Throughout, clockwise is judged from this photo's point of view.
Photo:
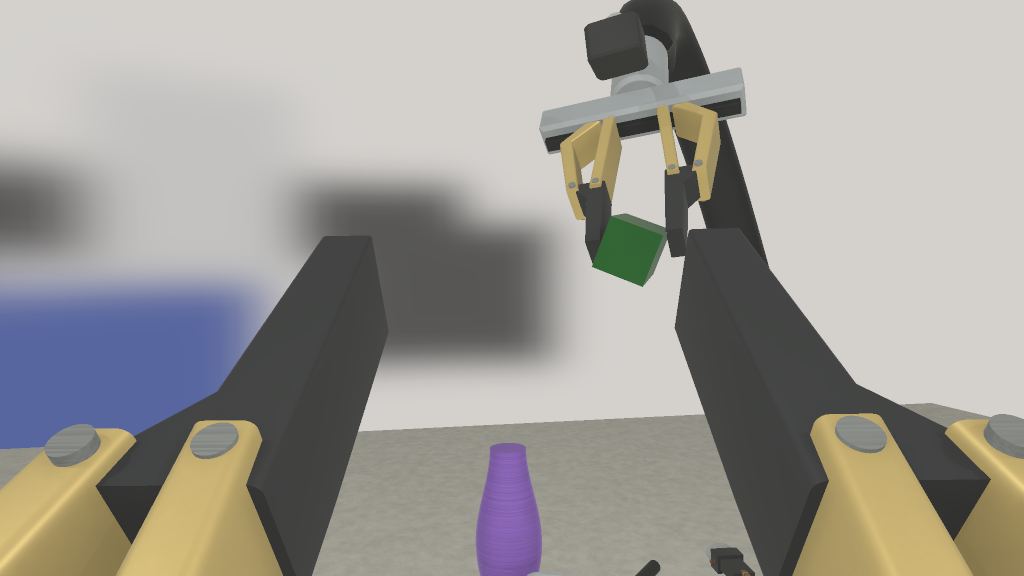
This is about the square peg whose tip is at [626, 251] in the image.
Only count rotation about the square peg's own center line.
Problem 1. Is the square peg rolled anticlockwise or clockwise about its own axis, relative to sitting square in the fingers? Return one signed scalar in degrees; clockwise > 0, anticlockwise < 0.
+29
